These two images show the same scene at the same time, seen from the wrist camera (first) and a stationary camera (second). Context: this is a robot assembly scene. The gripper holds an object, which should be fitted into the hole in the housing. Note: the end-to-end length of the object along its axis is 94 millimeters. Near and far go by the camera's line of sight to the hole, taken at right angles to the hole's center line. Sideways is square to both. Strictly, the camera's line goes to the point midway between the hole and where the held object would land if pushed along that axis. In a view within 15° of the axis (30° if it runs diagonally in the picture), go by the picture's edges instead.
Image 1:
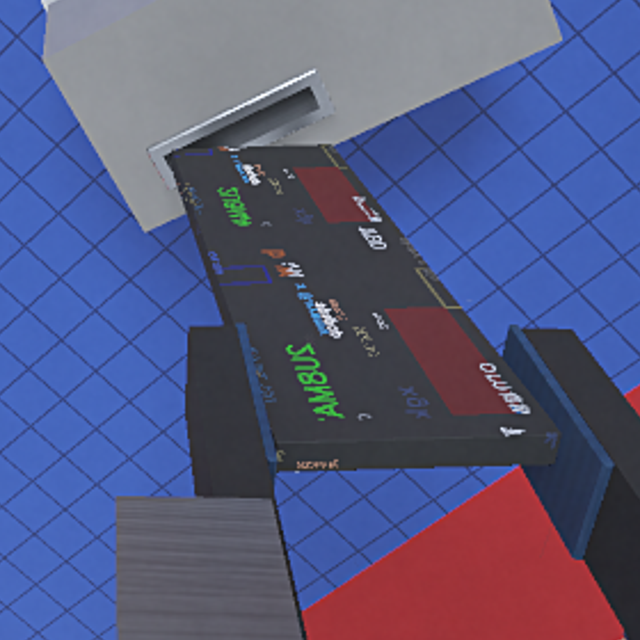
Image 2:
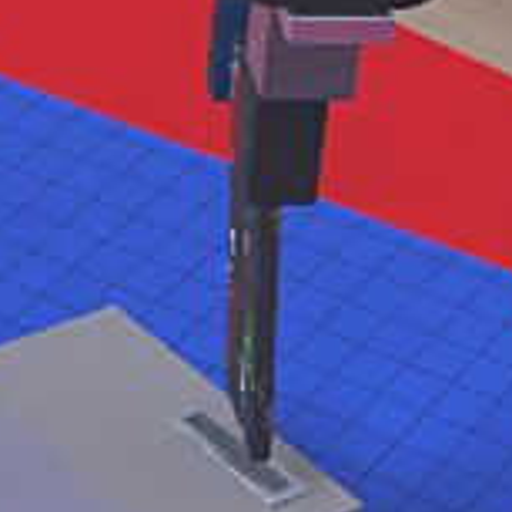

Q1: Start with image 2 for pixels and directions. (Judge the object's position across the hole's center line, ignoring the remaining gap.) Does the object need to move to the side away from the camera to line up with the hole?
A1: No

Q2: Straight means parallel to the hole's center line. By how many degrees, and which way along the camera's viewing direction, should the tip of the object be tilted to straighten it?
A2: 1.7° away from the camera

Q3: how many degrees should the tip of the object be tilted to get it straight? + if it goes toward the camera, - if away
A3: -1.7°

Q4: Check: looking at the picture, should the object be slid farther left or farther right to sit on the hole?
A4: Farther left

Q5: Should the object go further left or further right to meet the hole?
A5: left

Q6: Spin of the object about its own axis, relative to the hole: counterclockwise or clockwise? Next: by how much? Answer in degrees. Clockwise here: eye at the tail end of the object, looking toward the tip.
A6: clockwise, 27.5°

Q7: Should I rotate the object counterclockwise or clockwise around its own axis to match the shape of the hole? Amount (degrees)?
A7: counterclockwise, 27.5°

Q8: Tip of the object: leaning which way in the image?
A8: Right

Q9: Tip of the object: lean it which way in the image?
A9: Left
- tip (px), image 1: [250, 156]
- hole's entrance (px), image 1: [240, 132]
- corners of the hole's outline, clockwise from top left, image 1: [162, 156], [309, 85], [320, 108], [174, 177]
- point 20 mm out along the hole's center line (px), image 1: [256, 170]
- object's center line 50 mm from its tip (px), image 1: [315, 272]
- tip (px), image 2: [247, 420]
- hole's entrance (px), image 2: [237, 451]
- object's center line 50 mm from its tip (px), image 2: [252, 243]
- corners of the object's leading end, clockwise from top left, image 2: [224, 382], [243, 381], [271, 460], [251, 462]
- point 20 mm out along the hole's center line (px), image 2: [242, 385]
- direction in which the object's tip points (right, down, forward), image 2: [-0.08, 0.75, 0.66]
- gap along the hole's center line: 8.5 mm
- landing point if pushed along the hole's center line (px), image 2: [245, 448]
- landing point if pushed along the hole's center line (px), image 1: [244, 141]

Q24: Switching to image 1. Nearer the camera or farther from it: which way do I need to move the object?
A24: Nearer the camera.

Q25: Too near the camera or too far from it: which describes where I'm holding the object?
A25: Too far from it.
